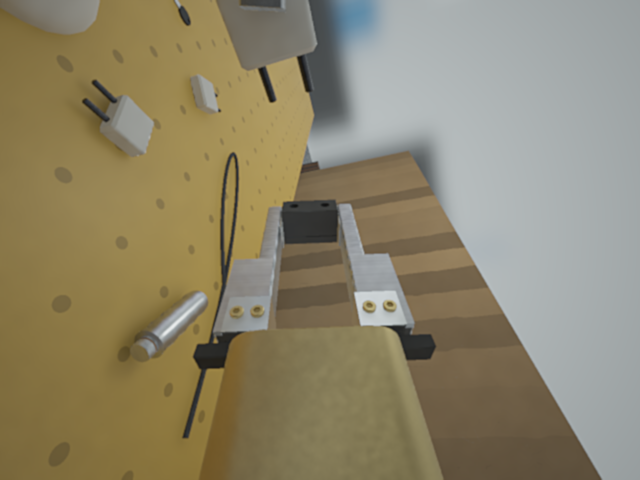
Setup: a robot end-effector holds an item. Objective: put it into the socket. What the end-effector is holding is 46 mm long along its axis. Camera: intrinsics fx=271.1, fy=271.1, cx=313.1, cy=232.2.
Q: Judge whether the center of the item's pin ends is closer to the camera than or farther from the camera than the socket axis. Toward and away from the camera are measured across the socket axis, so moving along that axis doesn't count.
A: Farther
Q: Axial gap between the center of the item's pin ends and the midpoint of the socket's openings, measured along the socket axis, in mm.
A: 59.9 mm
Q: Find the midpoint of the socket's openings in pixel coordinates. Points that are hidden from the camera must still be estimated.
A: (309, 205)
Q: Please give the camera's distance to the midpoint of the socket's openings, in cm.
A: 16.7 cm
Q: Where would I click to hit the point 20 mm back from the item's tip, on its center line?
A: (277, 50)
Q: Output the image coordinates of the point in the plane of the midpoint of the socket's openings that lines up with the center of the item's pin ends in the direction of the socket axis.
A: (298, 203)
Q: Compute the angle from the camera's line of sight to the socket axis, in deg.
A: 63
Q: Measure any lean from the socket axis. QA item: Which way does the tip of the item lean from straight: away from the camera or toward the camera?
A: The tip leans 10° away from the camera.
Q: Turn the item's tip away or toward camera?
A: toward
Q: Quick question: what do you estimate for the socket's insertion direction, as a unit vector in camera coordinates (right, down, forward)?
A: [0.03, 0.84, 0.55]
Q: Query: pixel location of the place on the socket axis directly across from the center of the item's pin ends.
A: (305, 96)
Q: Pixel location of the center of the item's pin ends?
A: (291, 96)
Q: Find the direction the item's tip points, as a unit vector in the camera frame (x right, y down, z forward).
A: [0.25, 0.69, 0.68]
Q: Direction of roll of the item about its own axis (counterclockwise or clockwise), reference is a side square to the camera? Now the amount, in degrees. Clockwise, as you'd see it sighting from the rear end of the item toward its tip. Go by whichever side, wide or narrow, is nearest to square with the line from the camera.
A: 7° clockwise
